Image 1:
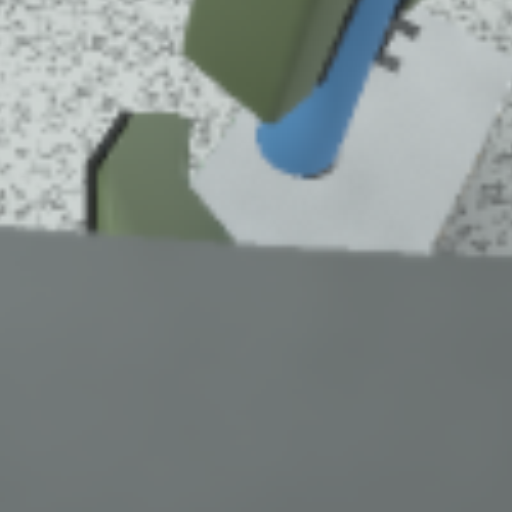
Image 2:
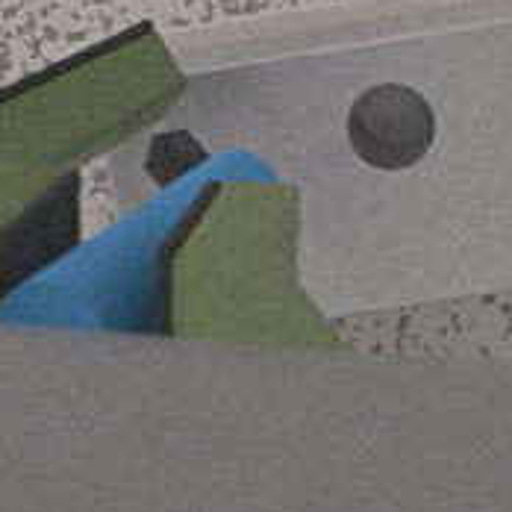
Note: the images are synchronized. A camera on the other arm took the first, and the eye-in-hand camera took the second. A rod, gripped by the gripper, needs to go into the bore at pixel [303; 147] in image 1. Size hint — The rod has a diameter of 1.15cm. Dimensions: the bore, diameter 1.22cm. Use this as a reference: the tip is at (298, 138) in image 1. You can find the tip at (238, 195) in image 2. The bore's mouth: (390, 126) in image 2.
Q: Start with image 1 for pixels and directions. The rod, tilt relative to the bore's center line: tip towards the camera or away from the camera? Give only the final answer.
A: Away
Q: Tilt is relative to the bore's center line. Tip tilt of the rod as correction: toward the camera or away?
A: As correction, the tip should be tilted 7° toward the camera.
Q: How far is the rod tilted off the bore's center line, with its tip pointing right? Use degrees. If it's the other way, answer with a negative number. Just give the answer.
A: 3
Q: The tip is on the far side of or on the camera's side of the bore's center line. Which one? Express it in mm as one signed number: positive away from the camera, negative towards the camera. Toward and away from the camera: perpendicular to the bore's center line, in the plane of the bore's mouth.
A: -17.7
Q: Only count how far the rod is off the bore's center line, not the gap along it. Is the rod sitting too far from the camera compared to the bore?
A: No
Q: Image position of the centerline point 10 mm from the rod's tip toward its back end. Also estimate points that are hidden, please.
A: (310, 100)
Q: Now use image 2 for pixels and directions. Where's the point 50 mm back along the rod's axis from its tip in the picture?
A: (83, 317)
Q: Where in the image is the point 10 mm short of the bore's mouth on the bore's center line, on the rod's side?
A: (385, 142)
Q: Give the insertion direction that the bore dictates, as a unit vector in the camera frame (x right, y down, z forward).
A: [-0.03, -0.14, 0.99]
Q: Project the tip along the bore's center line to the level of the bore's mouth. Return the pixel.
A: (265, 154)
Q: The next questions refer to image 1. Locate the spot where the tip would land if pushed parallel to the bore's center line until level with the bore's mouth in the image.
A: (259, 228)
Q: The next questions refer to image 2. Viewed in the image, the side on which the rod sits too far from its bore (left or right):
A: Left
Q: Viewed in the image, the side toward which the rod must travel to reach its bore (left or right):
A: Right
